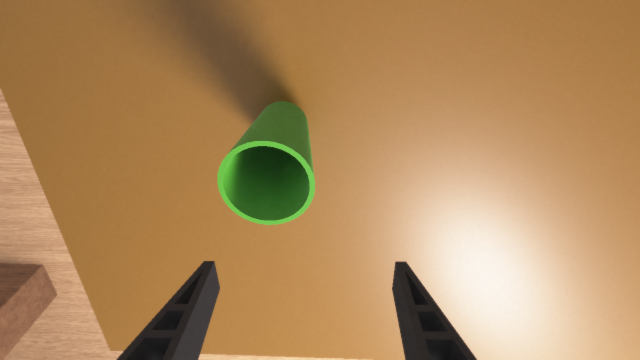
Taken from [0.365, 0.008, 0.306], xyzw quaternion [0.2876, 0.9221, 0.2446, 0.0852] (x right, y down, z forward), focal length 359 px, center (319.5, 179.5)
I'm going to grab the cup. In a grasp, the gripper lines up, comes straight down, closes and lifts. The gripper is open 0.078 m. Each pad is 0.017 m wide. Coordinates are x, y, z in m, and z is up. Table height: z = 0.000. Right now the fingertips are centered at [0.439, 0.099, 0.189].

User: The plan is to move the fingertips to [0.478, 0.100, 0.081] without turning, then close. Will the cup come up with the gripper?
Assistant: Yes.

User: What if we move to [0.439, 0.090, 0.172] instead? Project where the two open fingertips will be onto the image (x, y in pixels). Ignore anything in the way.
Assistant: [214, 237] and [378, 237]

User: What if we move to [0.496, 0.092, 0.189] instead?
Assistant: [120, 315] and [281, 315]

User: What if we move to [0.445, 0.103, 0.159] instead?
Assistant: [229, 243] and [377, 243]

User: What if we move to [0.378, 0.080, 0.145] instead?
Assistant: [308, 132] and [472, 131]

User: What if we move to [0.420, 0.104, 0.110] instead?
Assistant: [278, 175] and [403, 174]

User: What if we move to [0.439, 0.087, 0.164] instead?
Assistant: [214, 221] and [373, 221]

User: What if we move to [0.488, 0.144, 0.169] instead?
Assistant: [217, 332] and [351, 332]

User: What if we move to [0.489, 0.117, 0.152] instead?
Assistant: [193, 282] and [323, 282]
